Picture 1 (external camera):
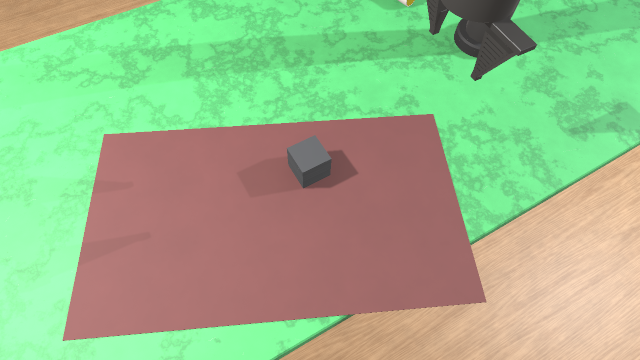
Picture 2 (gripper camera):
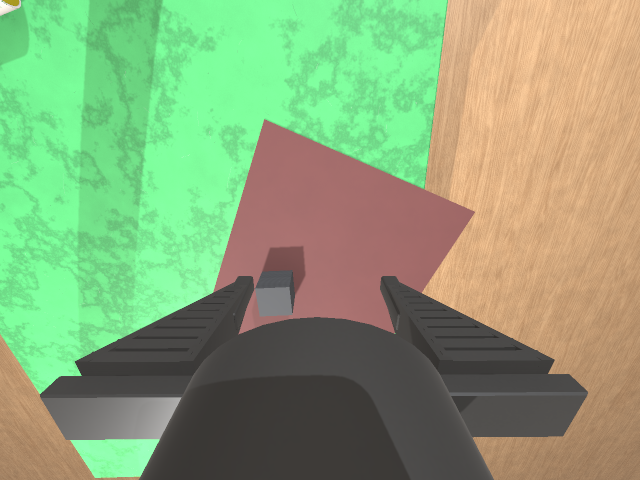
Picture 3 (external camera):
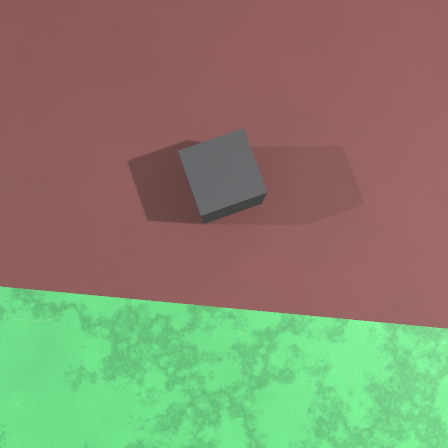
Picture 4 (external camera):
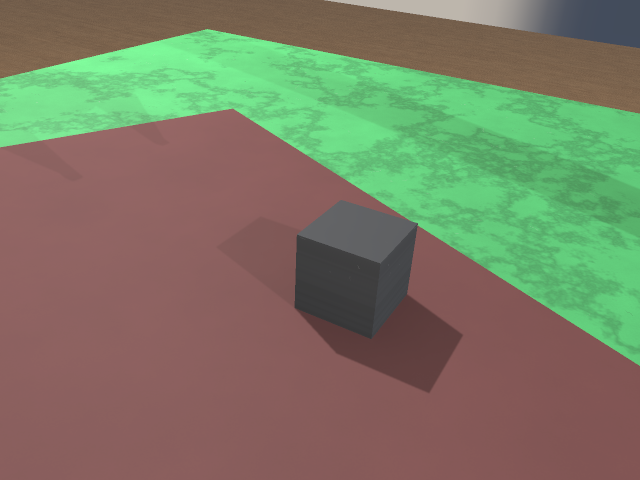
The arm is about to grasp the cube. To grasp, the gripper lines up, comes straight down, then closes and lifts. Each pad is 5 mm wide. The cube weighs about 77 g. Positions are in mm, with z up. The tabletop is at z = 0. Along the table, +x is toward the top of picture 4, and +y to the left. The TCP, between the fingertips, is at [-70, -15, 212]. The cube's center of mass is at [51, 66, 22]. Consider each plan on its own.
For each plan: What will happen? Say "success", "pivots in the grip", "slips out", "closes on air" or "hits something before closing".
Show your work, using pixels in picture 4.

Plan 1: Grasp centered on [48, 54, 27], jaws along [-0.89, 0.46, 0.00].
Open fingertips: [355, 293] and [402, 234]
Their height above the table: 27 mm
Way in: clear.
The fingers overlap it by 17 mm from their tips.
Width at the pads: 43 mm
Once gripped, the pads press on it head-on.
Weight: about 77 g
Center of mass: [355, 266], 12 mm horizontally from the middle of where it's gripped
The pads can hold that.
Answer: success

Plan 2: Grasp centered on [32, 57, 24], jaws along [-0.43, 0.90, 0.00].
Open fingertips: [318, 301] and [430, 273]
Their height above the table: 24 mm
Way in: clear.
The fingers overlap it by 20 mm from their tips.
They meet a corner or a slope.
That's too steep for friction to hold.
Answer: slips out

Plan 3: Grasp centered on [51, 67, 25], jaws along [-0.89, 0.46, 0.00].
Open fingertips: [327, 292] and [378, 234]
Their height above the table: 25 mm
Way in: clear.
The fingers overlap it by 19 mm from their tips.
Width at the pads: 43 mm
Once gripped, the pads press on it head-on.
Weight: about 77 g
Center of mass: [355, 266], 0 mm horizontally from the middle of where it's gripped
The pads can hold that.
Answer: success

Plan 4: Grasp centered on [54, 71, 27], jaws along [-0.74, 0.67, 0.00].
Open fingertips: [303, 278] and [382, 233]
Their height above the table: 27 mm
Way in: clear.
The fingers overlap it by 17 mm from their tips.
Width at the pads: 46 mm
Once gripped, the pads press on it about 10° from head-on.
Weight: about 77 g
Center of mass: [355, 266], 6 mm horizontally from the middle of where it's gripped
The pads can hold that.
Answer: success

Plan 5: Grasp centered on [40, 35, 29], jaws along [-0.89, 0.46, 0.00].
Open fingertips: [399, 303] and [441, 241]
Their height above the table: 29 mm
Way in: clear.
Between the pads: nothing. They close 7 mm to the side of it.
Answer: closes on air

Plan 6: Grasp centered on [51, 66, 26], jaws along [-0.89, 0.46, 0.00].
Open fingertips: [328, 291] and [379, 233]
Their height above the table: 26 mm
Way in: clear.
The fingers overlap it by 18 mm from their tips.
Width at the pads: 43 mm
Once gripped, the pads press on it head-on.
Weight: about 77 g
Center of mass: [355, 266], 0 mm horizontally from the middle of where it's gripped
The pads can hold that.
Answer: success
